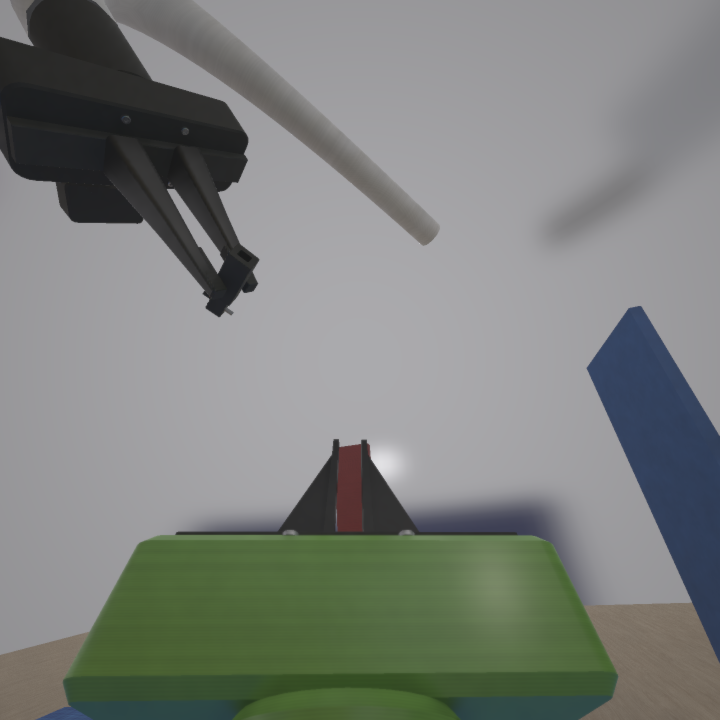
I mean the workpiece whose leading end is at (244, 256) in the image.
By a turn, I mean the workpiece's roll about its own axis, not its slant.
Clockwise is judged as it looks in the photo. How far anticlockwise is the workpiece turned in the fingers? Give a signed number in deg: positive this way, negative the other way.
30
